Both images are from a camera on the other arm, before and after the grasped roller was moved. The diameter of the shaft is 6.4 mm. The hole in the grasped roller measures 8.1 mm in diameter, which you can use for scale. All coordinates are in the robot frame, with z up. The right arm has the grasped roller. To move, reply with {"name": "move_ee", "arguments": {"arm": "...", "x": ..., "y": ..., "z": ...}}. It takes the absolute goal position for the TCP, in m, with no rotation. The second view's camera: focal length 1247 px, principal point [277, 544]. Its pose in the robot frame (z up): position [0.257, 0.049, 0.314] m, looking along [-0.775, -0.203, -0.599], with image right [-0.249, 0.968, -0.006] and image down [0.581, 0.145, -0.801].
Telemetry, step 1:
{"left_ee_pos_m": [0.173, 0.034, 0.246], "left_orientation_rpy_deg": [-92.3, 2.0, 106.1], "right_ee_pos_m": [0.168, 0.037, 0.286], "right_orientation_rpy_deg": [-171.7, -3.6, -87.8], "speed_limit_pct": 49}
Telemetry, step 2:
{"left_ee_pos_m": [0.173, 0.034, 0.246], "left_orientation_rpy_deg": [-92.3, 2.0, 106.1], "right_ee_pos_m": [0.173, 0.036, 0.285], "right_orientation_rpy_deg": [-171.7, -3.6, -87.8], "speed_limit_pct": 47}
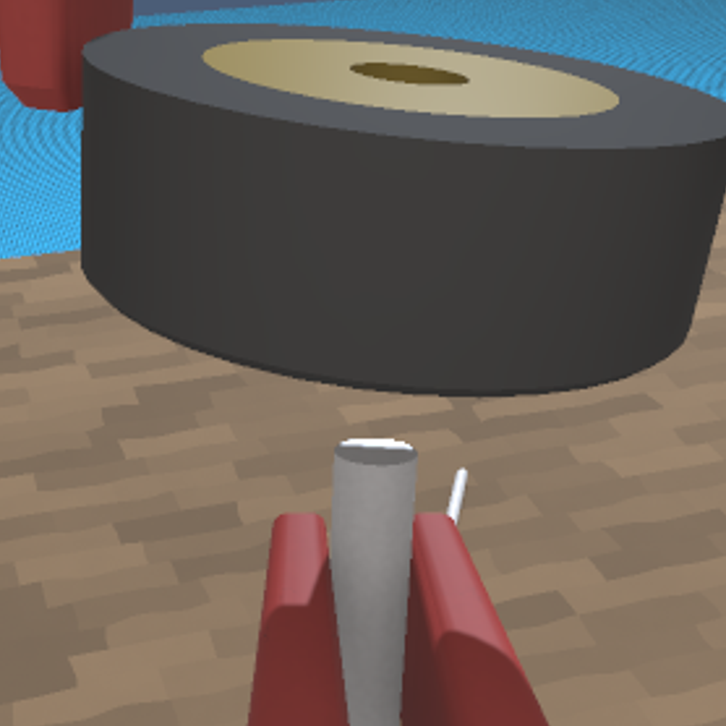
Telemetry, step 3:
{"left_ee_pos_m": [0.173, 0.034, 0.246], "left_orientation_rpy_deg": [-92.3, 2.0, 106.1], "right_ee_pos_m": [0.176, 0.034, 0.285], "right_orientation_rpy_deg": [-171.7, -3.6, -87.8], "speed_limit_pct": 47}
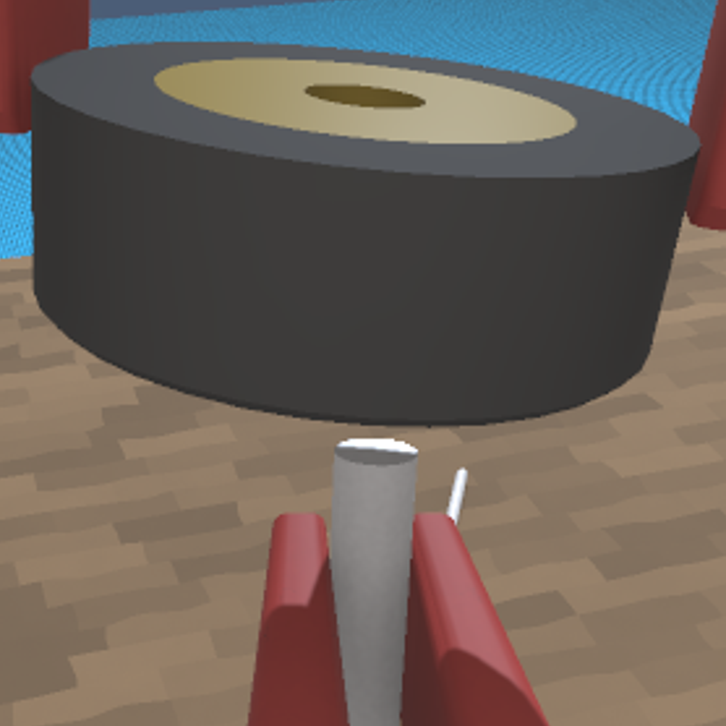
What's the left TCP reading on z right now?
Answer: 0.246
